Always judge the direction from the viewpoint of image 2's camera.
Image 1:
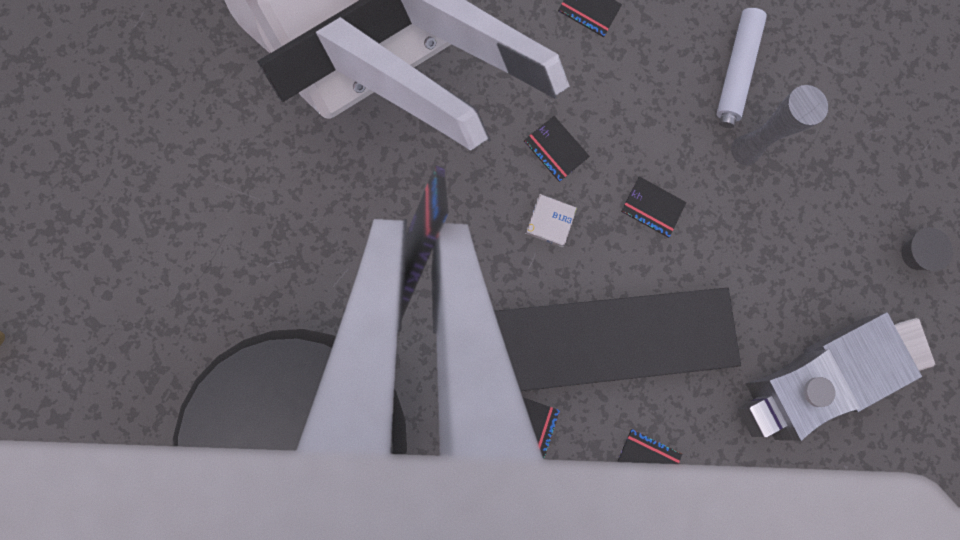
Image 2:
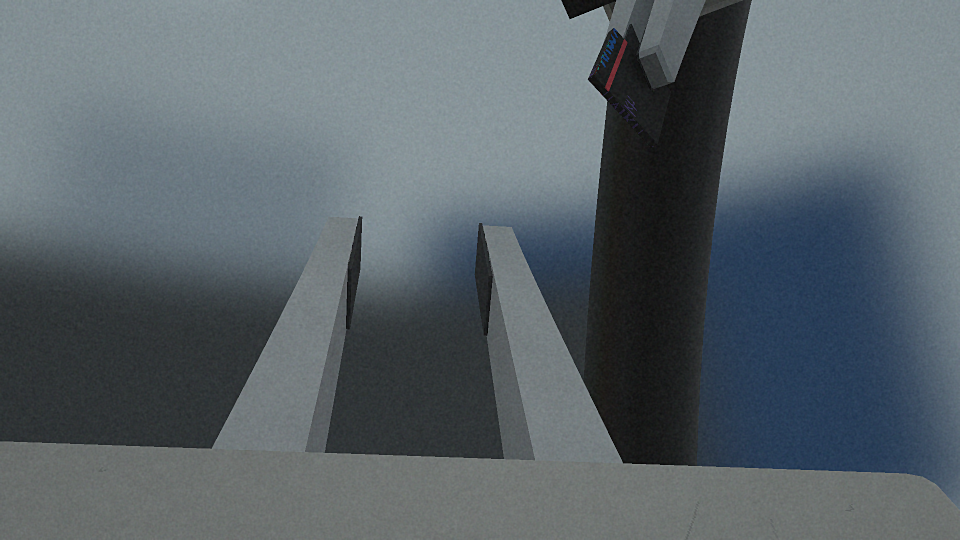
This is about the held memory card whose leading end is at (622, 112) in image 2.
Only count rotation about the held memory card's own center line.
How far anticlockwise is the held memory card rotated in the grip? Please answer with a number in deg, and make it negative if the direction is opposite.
19
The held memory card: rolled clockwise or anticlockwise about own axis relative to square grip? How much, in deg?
19 degrees anticlockwise
